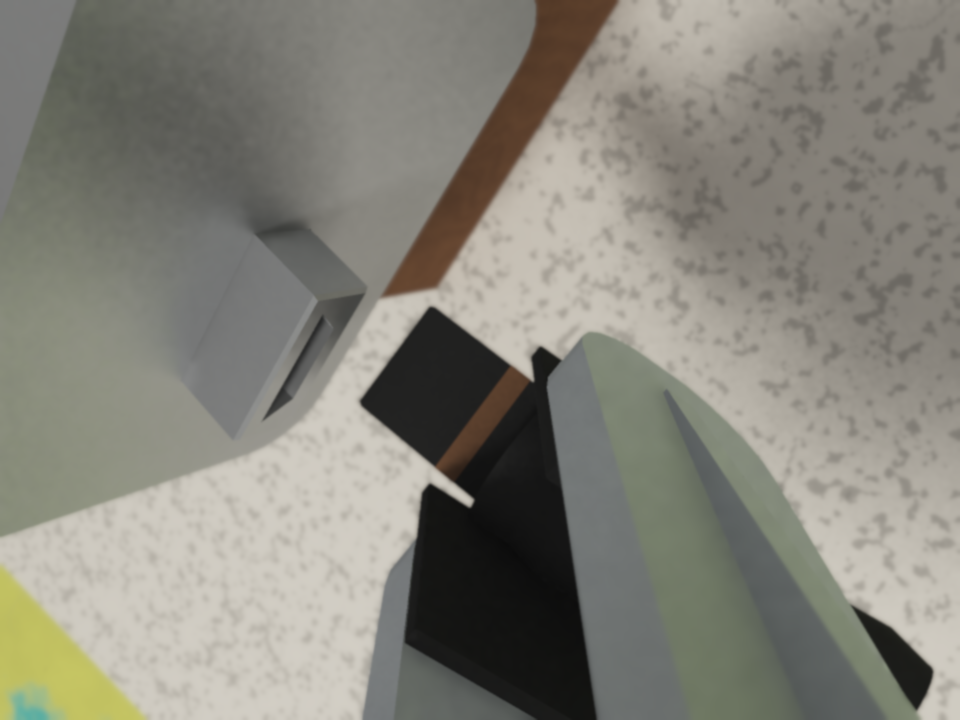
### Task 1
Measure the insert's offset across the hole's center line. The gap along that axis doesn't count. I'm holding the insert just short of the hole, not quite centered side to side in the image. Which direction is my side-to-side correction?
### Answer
Leftward.

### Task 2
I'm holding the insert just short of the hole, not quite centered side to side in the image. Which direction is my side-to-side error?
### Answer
Rightward.

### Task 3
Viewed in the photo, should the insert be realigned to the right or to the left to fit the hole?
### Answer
Left

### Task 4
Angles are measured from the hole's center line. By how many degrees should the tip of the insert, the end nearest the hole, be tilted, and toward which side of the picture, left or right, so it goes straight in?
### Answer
7° to the right

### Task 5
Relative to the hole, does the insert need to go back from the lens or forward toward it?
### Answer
Forward toward the lens, 11.4 mm.

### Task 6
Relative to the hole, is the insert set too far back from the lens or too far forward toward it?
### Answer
Too far back from the lens, 11.4 mm.

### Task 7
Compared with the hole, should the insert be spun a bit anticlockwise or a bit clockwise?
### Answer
anticlockwise

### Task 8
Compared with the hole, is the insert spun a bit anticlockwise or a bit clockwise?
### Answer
clockwise

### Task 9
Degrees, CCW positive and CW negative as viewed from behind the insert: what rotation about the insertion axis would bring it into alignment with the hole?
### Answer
24°
